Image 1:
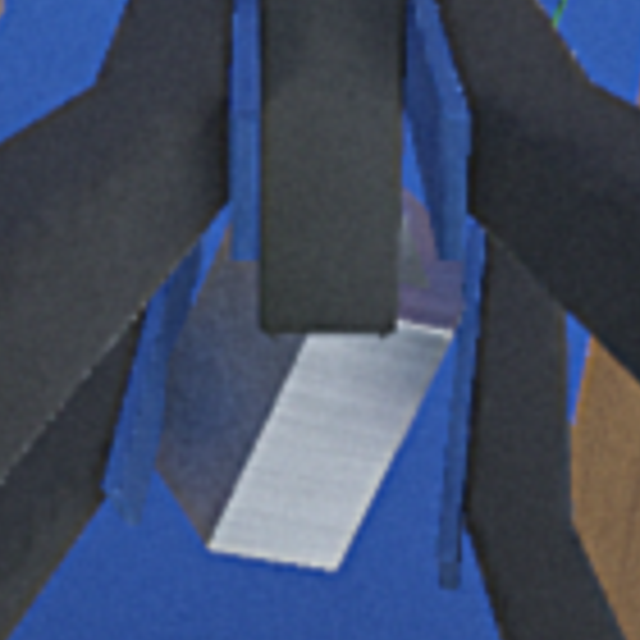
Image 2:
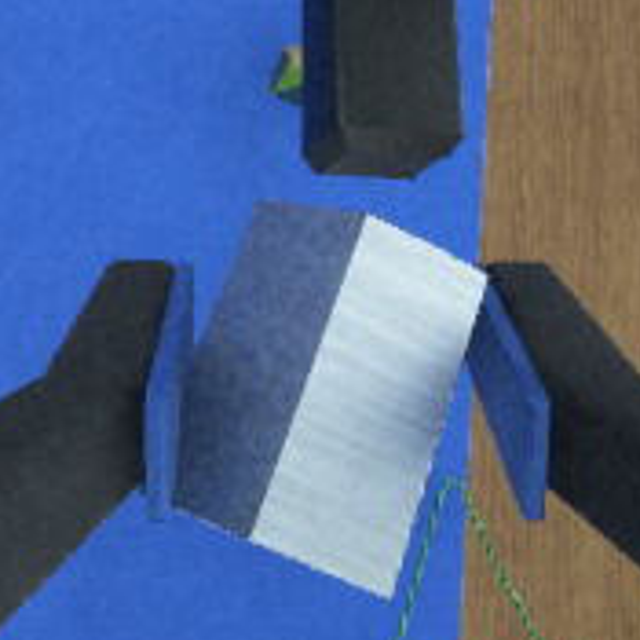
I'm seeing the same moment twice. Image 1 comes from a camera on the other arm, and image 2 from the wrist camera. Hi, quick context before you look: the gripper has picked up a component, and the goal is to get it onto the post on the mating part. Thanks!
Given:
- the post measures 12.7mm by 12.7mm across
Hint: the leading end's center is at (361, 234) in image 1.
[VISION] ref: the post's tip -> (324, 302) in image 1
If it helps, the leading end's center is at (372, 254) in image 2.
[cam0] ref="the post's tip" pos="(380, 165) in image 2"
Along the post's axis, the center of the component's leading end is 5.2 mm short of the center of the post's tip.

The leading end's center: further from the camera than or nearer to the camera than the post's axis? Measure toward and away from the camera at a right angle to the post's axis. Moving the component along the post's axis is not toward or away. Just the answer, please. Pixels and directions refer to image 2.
further

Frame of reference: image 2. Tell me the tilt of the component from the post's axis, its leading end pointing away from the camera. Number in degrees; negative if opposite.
6

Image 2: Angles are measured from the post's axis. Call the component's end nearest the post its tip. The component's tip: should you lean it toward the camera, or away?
toward

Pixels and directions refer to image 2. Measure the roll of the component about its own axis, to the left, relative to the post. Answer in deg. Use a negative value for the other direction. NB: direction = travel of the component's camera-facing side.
-9

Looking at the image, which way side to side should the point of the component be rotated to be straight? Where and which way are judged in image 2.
Left
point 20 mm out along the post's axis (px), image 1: (322, 478)
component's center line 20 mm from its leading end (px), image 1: (293, 378)
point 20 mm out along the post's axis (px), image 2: (387, 381)
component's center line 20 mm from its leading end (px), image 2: (309, 431)
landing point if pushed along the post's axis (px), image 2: (370, 207)
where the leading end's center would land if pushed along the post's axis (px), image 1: (362, 191)
